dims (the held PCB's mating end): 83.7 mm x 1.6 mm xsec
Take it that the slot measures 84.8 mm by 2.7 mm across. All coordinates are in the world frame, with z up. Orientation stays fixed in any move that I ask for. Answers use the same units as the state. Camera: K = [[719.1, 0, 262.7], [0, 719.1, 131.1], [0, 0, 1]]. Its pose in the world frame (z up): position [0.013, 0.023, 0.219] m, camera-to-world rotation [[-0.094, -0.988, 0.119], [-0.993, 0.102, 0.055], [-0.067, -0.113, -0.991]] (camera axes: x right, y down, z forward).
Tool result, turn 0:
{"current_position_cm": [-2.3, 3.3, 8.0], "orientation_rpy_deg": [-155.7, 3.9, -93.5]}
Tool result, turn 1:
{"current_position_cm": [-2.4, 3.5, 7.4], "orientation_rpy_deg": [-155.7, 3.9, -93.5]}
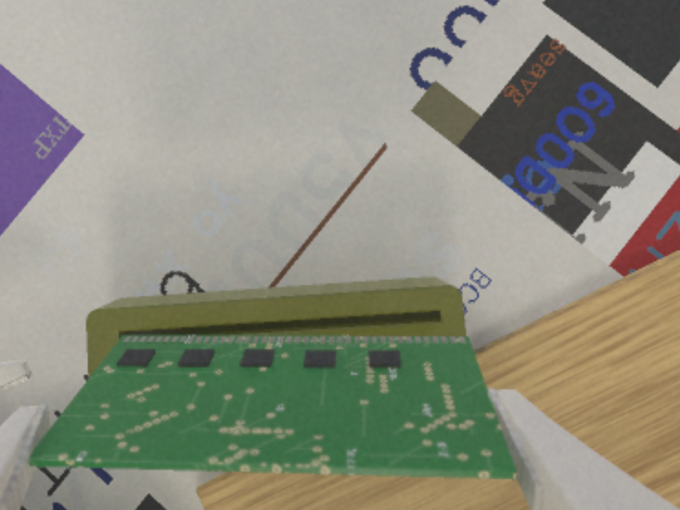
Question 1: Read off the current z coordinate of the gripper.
7.4
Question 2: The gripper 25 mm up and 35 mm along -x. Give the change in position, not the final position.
[-3.5, 0.0, 2.5]
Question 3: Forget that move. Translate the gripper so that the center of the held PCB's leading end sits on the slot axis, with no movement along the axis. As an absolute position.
[-2.3, 3.8, 7.4]
